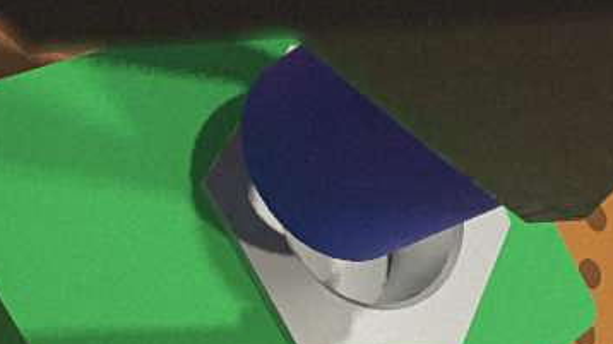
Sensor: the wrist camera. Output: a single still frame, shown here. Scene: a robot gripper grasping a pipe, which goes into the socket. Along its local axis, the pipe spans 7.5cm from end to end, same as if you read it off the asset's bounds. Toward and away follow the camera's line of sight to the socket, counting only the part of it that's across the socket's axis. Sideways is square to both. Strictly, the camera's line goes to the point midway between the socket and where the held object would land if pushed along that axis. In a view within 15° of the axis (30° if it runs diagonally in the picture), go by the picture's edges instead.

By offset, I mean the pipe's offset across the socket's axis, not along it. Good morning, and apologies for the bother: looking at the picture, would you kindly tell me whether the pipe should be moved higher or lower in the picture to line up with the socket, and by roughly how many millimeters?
Lower, by 9.7 mm
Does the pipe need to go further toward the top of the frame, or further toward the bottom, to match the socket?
Further toward the bottom
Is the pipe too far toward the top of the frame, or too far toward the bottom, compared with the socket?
Too far toward the top
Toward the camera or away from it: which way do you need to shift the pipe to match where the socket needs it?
Away
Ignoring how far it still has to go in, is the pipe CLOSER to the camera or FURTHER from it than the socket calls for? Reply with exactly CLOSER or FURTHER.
CLOSER
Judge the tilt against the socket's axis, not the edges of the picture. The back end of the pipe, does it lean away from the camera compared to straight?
Yes
